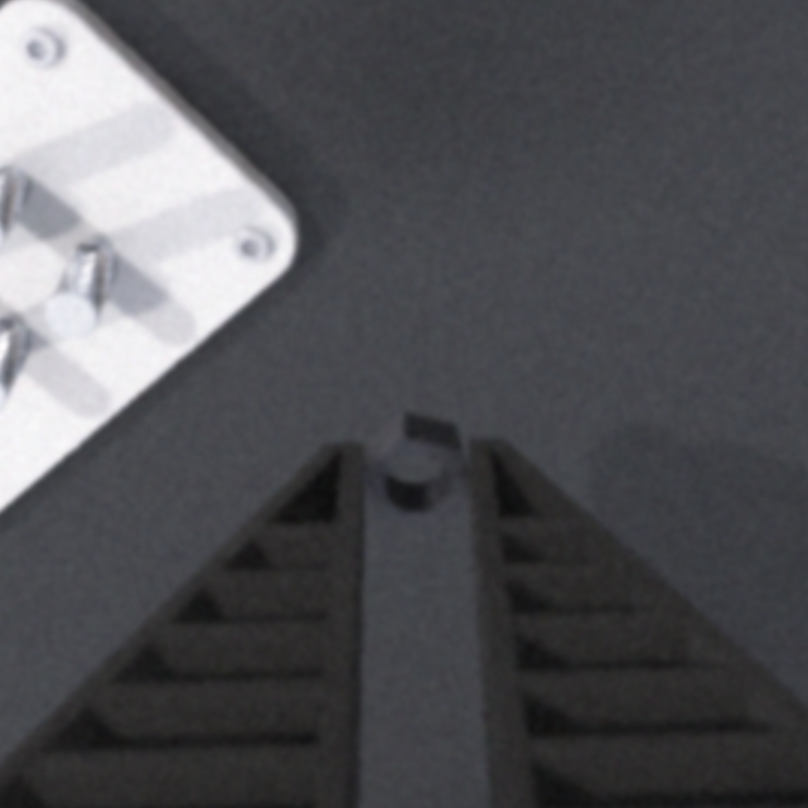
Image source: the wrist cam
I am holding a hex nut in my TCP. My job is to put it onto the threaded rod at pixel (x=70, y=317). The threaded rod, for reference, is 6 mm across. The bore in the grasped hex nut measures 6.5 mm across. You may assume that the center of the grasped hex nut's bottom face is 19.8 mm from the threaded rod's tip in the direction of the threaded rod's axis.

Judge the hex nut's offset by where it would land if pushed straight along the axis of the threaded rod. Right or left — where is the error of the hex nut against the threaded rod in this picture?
Right
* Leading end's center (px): (415,455)
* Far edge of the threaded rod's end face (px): (67,339)
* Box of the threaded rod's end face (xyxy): [44, 294, 97, 340]
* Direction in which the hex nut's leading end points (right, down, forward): [-0.04, -0.40, 0.92]
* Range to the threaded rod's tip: 16.2 cm
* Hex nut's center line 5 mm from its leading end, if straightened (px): (415,485)
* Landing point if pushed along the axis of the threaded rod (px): (412,353)
